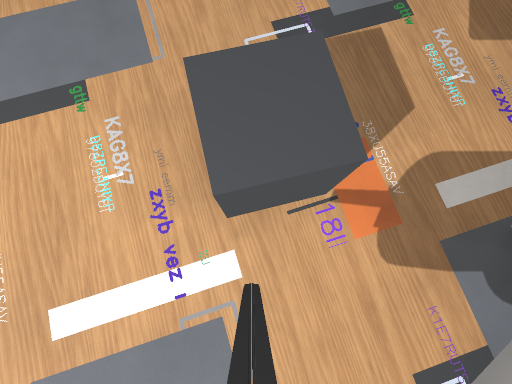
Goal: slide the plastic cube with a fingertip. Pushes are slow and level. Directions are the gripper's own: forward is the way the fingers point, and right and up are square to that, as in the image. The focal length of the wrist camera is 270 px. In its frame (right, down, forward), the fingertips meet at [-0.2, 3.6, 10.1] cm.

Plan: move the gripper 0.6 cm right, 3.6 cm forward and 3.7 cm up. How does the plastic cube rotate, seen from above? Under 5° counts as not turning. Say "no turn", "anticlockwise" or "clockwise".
no turn

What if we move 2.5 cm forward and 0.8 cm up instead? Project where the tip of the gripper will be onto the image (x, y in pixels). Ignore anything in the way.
[251, 229]
